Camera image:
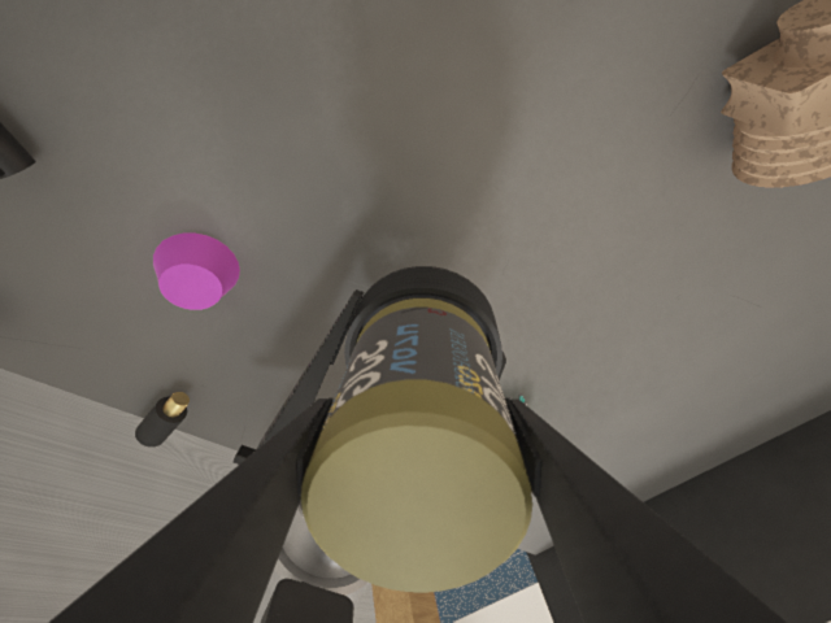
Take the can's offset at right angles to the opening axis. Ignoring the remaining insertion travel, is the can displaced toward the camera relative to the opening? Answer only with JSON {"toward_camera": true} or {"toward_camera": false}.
{"toward_camera": true}
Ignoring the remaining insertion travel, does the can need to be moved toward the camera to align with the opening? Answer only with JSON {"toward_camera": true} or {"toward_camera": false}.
{"toward_camera": false}
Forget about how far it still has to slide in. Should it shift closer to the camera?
No
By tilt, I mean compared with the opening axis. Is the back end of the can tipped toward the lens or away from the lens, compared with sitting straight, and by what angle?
Toward the lens, 7°
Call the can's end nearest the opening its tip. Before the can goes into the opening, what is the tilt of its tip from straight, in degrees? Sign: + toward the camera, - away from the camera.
-7°
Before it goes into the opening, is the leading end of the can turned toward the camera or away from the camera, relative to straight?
away
